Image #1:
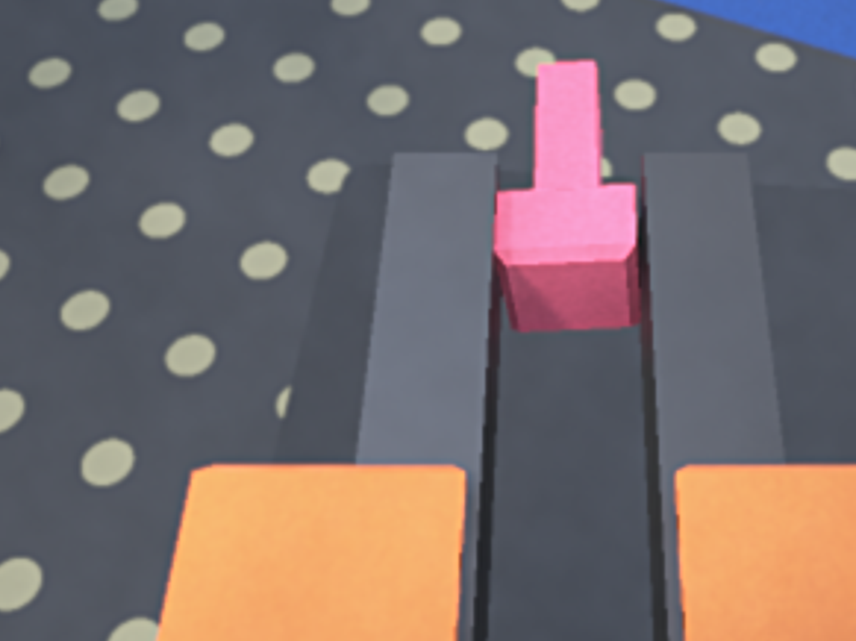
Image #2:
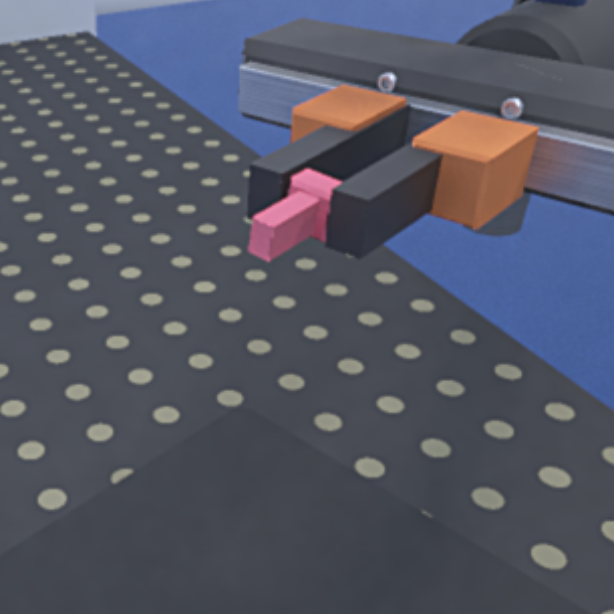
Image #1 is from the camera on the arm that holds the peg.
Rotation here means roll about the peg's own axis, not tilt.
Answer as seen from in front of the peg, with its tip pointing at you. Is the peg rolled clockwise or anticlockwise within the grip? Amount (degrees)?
Clockwise, 5.0°
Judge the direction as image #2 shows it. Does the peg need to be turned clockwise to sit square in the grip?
No
